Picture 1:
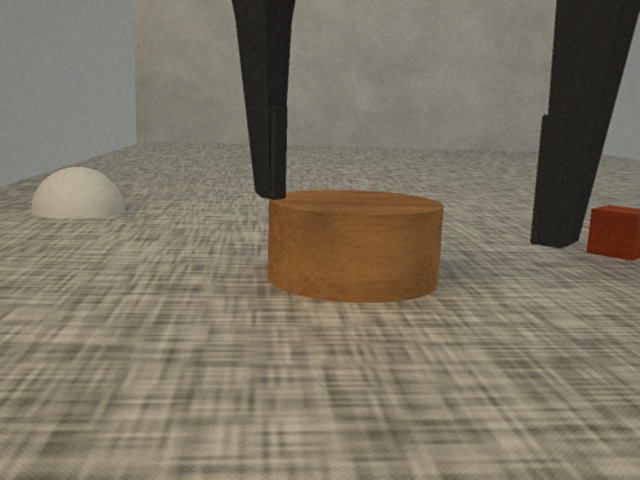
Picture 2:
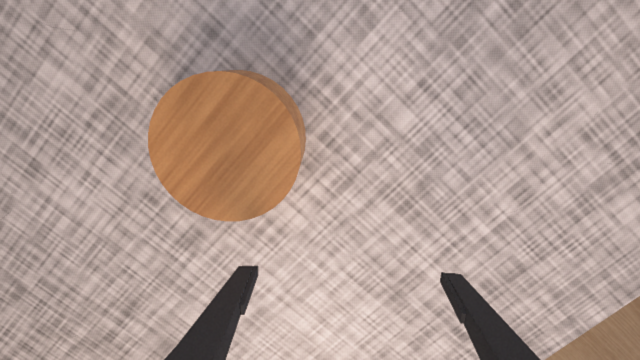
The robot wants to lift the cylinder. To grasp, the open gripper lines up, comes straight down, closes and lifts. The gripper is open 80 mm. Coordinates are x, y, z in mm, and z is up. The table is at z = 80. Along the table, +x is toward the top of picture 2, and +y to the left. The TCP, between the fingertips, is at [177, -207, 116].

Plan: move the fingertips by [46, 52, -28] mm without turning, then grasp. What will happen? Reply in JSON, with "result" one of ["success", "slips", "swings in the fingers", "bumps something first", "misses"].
{"result": "success"}
